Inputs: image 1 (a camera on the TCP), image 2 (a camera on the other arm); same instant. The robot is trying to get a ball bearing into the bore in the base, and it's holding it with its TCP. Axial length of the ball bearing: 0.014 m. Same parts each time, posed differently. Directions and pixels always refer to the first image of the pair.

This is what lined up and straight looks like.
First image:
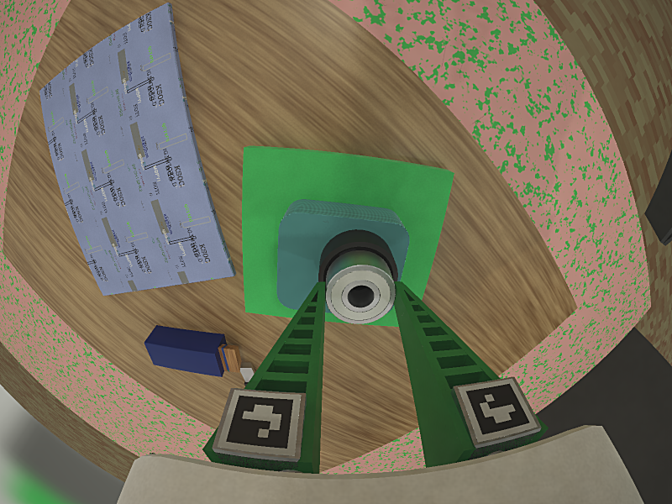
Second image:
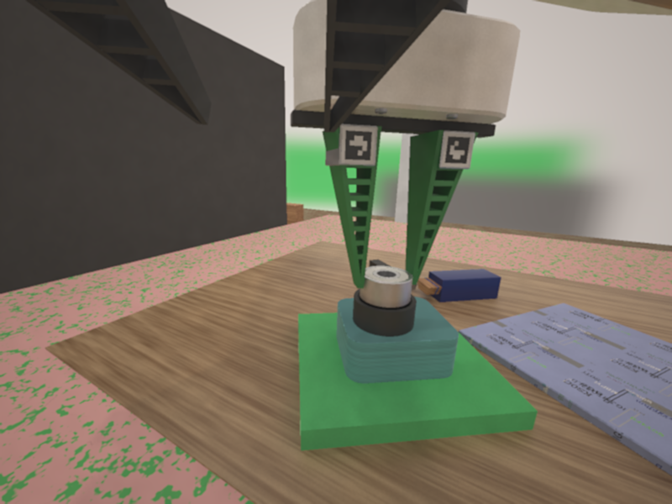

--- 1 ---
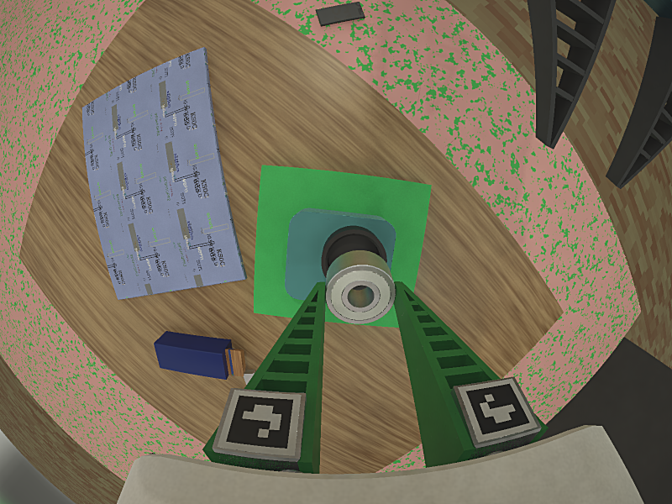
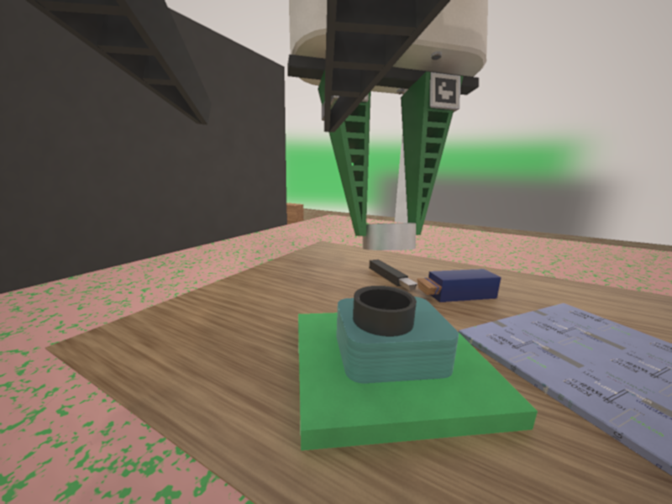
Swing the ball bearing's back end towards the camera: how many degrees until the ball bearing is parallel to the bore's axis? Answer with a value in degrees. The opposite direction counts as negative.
11

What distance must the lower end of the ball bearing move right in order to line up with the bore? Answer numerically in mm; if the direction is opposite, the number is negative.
0.1

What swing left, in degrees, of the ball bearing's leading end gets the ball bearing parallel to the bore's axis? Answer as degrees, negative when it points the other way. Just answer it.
3

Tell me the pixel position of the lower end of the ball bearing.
[358, 279]

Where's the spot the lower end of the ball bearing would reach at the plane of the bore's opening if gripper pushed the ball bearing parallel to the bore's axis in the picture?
[354, 262]

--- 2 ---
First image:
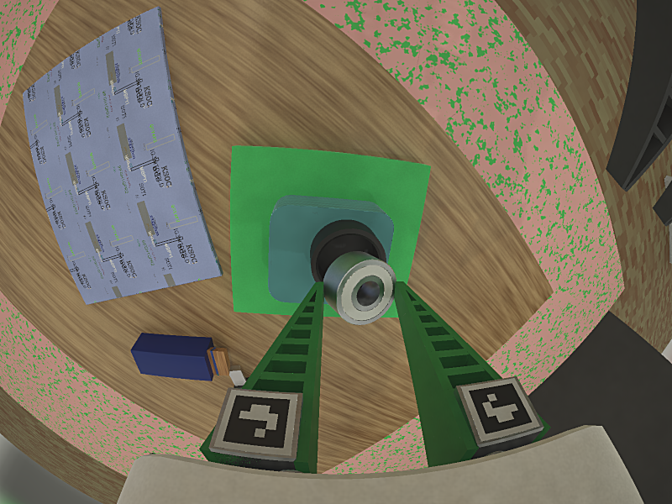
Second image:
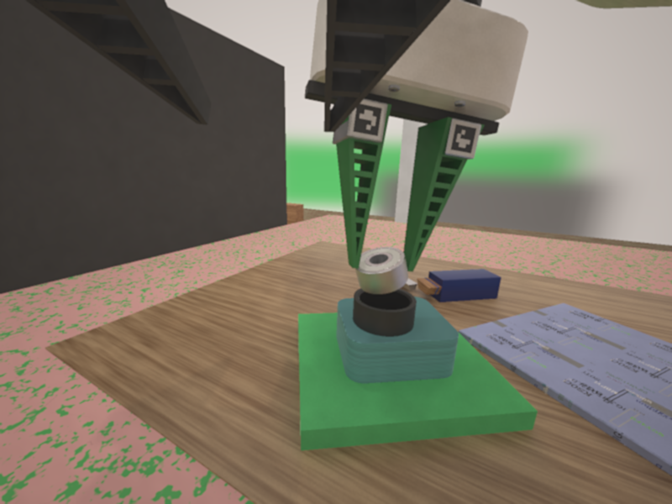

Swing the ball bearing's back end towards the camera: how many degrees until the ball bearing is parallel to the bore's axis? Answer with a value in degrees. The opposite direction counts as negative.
0

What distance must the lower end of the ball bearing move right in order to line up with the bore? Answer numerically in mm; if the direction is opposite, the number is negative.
1.1

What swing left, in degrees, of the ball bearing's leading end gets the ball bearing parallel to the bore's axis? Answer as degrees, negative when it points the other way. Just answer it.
-19

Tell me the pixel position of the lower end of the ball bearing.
[352, 282]

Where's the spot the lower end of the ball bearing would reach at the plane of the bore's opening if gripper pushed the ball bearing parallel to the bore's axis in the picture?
[349, 272]
